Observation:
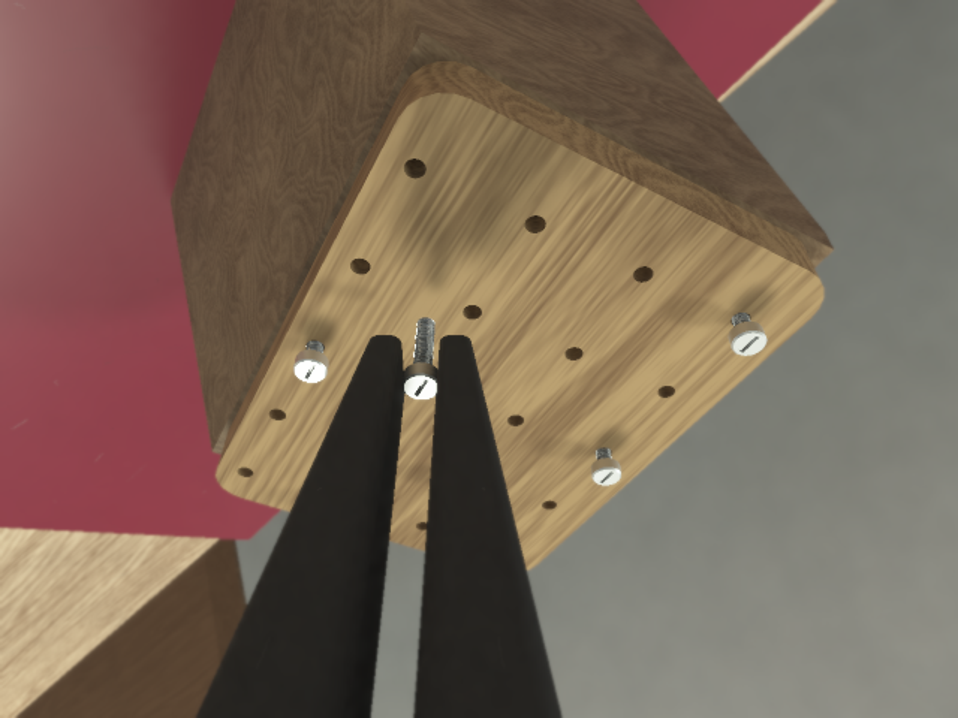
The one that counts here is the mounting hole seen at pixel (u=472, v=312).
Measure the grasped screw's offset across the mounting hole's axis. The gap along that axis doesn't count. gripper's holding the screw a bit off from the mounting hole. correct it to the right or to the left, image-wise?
to the right
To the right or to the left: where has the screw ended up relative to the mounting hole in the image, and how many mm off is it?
To the left, 10 mm
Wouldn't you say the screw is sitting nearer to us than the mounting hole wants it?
Yes
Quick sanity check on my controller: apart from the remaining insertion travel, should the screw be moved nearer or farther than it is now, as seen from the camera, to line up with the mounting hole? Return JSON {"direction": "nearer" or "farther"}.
{"direction": "farther"}
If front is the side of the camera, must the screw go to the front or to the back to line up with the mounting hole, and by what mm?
To the back, 2 mm.
